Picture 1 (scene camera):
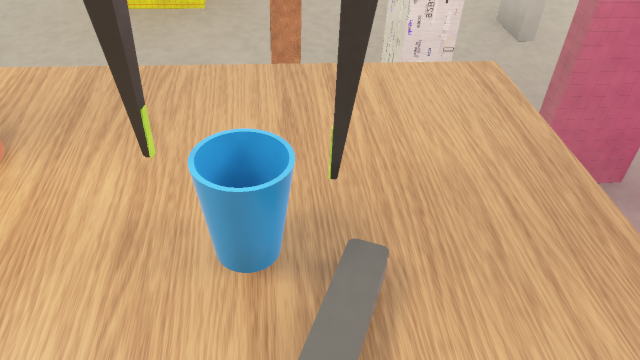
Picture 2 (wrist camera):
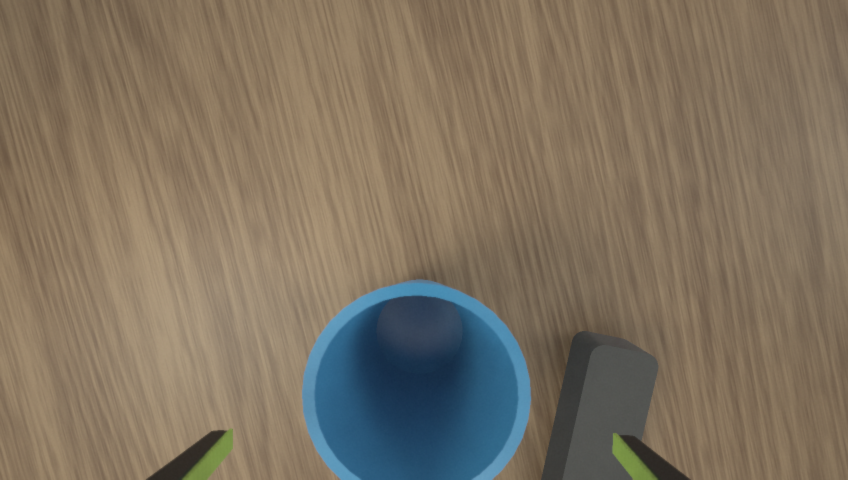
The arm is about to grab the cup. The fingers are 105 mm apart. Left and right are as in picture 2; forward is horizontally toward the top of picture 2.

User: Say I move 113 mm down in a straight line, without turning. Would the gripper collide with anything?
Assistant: Yes.
